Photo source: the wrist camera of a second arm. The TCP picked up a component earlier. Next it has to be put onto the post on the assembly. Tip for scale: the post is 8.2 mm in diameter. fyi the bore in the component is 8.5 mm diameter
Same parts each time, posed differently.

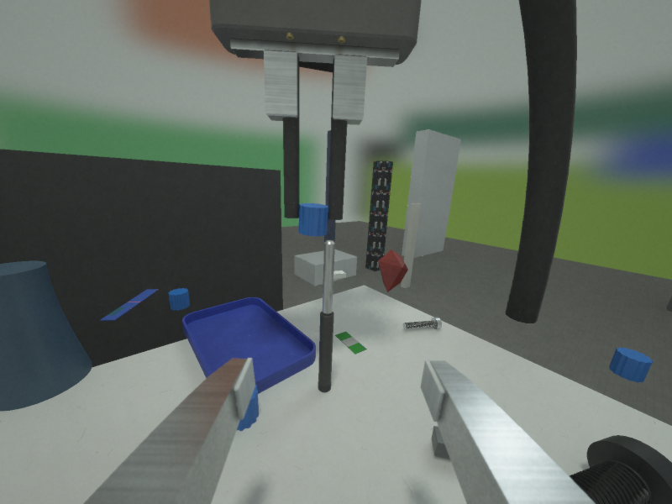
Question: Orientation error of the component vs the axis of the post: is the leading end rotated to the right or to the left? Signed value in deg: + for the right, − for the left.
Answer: -2
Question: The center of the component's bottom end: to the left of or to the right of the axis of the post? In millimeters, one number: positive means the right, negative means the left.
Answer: -13.8
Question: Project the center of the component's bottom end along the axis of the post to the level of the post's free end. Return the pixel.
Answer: (312, 233)
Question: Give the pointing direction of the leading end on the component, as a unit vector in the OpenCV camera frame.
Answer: [-0.08, 0.94, 0.33]

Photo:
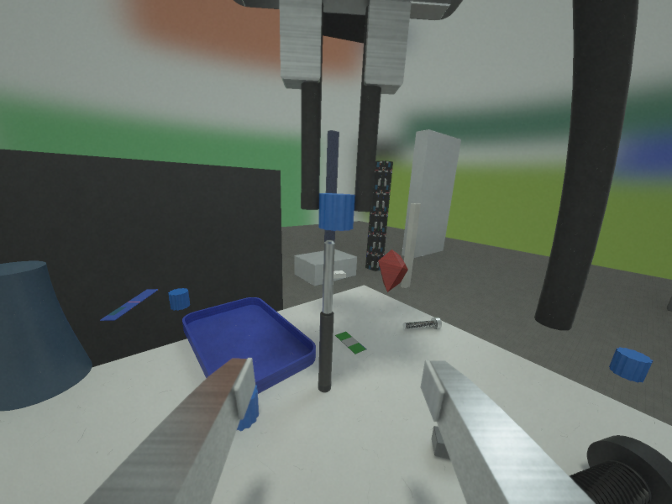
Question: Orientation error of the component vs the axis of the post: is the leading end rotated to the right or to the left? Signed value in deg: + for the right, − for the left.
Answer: 0
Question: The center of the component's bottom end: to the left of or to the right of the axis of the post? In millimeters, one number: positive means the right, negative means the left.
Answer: 4.2
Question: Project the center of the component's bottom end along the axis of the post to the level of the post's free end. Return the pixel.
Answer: (335, 244)
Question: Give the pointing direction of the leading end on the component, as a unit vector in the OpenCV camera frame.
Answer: [-0.04, 0.96, 0.27]

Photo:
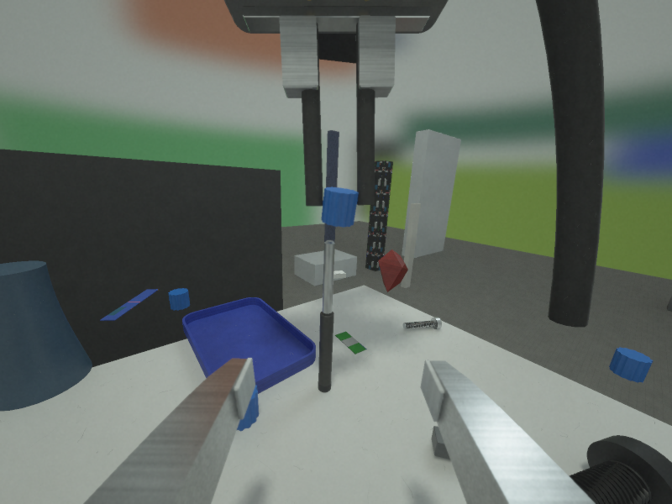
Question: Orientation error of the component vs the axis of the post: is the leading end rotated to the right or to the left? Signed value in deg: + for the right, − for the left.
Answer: -5
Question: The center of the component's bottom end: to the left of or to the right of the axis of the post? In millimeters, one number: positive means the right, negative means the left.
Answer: 5.3
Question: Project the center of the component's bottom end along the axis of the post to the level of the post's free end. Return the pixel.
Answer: (336, 241)
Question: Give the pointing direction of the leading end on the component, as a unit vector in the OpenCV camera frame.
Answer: [-0.12, 0.91, 0.40]

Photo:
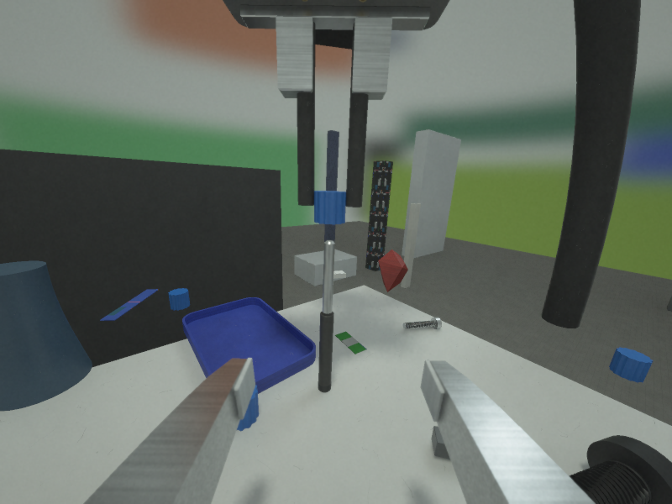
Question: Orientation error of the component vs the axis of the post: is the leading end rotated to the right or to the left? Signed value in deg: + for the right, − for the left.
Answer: 1
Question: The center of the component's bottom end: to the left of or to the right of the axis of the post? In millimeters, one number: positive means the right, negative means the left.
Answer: -0.5
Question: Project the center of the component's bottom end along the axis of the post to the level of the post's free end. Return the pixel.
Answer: (329, 238)
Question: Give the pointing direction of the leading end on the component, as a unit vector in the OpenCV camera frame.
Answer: [-0.03, 0.96, 0.28]

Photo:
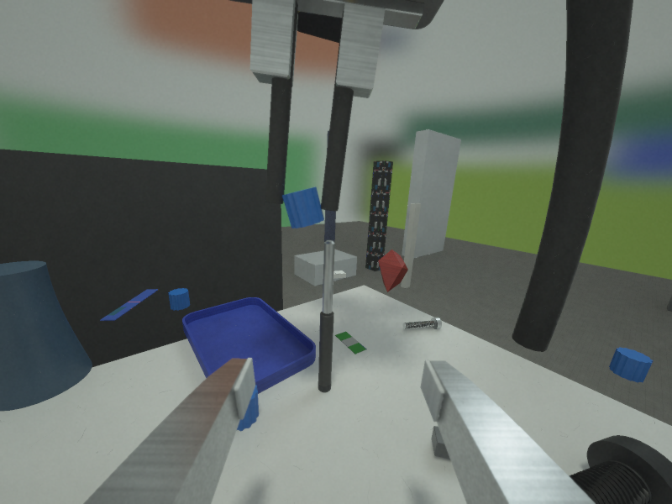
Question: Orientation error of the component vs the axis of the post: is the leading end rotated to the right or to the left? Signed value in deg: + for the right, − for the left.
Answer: 16
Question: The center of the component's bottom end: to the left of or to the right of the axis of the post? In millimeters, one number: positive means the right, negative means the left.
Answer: -16.3
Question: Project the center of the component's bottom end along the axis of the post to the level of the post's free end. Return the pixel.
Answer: (307, 242)
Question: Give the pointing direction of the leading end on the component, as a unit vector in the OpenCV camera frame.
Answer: [0.23, 0.93, 0.28]

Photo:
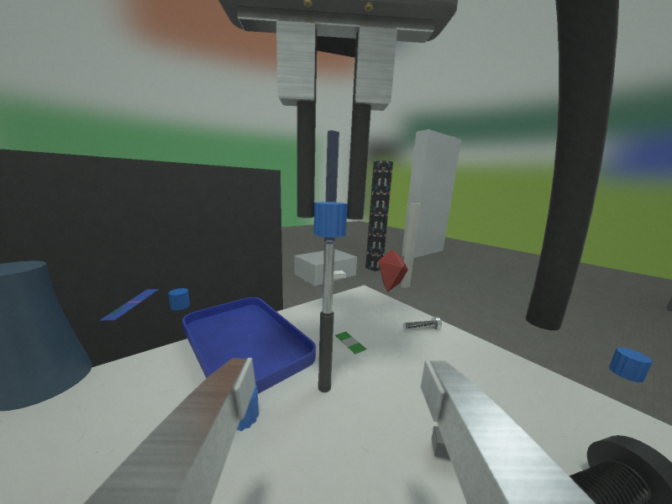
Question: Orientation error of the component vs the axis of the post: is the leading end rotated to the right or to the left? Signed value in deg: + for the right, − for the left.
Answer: 0
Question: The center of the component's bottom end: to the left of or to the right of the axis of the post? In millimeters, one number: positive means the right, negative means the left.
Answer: 0.0
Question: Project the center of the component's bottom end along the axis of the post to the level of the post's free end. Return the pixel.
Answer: (329, 240)
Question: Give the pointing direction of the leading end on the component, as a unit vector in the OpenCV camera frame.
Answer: [-0.04, 0.96, 0.27]

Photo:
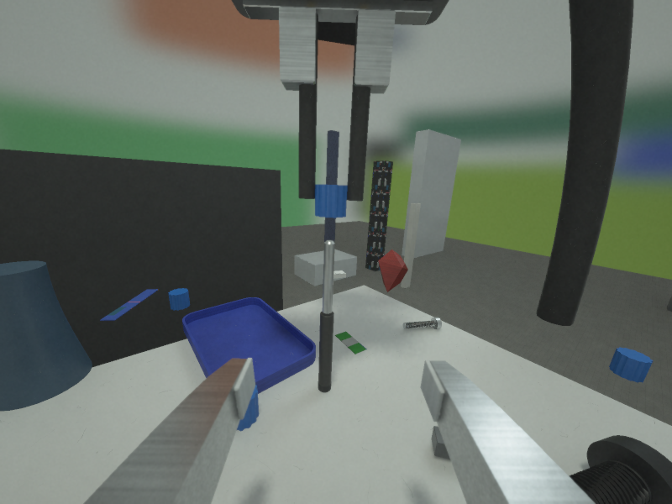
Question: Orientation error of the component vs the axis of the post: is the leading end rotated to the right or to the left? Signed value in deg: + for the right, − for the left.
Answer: 0
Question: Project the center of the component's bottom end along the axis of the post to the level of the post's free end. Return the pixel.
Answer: (329, 238)
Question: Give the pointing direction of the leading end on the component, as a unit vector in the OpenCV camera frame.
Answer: [-0.04, 0.96, 0.27]

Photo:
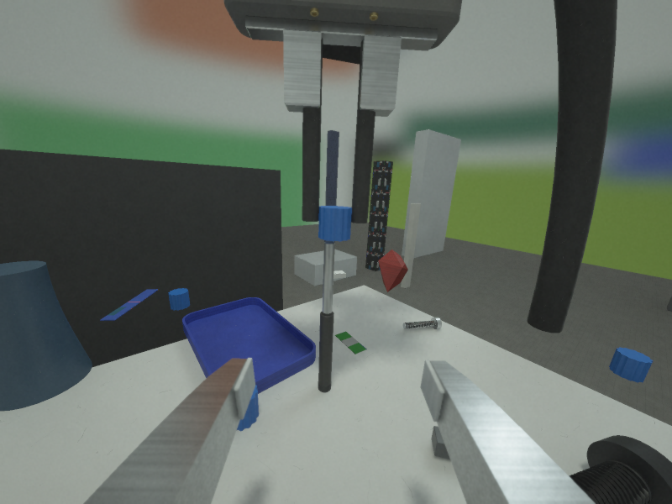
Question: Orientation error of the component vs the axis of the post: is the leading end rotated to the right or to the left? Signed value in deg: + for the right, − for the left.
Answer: 0
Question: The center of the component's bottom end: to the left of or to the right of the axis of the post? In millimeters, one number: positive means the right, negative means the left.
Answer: 3.5
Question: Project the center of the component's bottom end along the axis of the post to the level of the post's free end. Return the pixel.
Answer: (334, 240)
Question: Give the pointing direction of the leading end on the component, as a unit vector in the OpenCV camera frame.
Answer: [-0.04, 0.96, 0.27]
